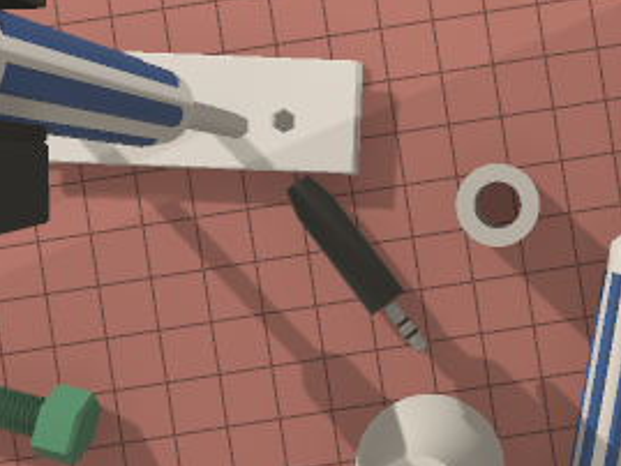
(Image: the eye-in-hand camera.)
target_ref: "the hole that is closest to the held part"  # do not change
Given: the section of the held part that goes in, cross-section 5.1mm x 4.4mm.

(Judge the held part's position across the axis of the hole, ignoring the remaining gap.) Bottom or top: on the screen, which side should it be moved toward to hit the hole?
top

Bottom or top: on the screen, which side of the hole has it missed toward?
bottom
